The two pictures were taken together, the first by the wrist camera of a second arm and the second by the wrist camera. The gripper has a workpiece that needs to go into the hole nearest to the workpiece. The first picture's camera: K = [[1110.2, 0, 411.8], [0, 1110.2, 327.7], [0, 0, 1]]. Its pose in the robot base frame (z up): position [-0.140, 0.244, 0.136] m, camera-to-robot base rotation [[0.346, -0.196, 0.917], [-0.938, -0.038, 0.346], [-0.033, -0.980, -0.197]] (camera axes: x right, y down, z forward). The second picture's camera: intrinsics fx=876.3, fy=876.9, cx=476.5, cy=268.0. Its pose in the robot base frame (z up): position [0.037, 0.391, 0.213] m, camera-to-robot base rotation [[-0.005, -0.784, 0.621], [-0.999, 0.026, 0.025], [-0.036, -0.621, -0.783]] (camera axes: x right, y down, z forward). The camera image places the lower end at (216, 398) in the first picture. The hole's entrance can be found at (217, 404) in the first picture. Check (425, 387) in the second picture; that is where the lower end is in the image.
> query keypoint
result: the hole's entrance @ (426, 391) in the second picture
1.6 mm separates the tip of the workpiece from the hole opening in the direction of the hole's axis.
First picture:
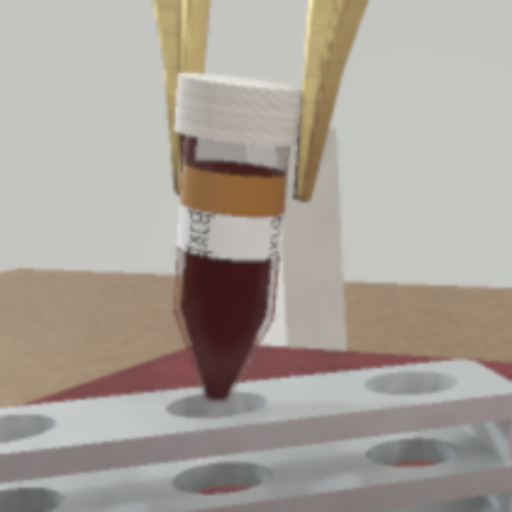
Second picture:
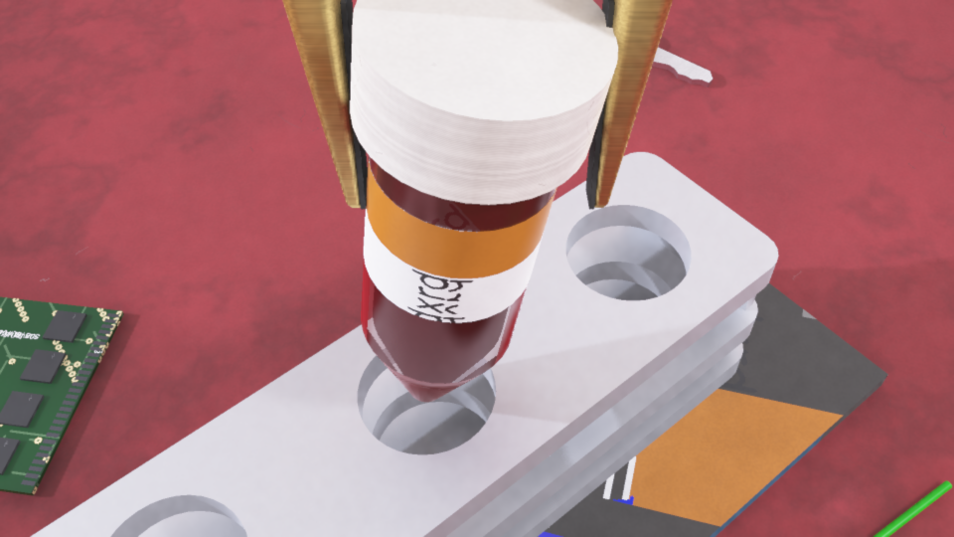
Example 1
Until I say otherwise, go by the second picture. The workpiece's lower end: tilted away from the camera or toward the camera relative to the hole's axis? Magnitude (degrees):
away, 2°
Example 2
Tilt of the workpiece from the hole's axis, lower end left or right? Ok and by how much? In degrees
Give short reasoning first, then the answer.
Lower end at (425, 387)
50 mm back along its center line: (452, 231)
If it were straight, that would be at (401, 229)
The difference has a component of 50.5 px right
At about 6.14 px/mm, that's 50.5 / 6.14 = 8.2 mm
Its tail end leans asin(8.2 / 50) = 9° that way, so its lower end points left
Answer: left, 9°
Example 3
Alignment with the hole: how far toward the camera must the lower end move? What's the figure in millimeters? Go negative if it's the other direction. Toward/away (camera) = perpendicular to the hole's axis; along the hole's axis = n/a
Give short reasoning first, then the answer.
The second picture: lower end at (425, 387), hole at (426, 391)
The first picture: lower end at (216, 398), hole at (217, 404)
Let g be the gap along the axis, d the offset away from the second picture's camera, and s the offset to the right in the second picture
s ≈ 0.0 mm
In the second picture it looks 0.9 mm out along the axis: 0.51 g + 0.86 d = 0.9
In the first picture it looks 1.6 mm out along the axis: 0.97 g + 0.24 d - 0.09 s = 1.6
Solving: g = 1.6 mm, d = 0.1 mm
Answer: +0.1
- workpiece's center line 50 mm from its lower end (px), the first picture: (230, 228)
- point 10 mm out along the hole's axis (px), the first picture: (214, 370)
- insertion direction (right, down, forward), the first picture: [0.03, 0.98, 0.20]
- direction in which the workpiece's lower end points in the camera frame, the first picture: [-0.12, 0.96, 0.26]
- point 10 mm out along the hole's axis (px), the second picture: (422, 365)
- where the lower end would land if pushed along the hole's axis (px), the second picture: (426, 391)
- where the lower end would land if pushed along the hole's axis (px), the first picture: (217, 404)
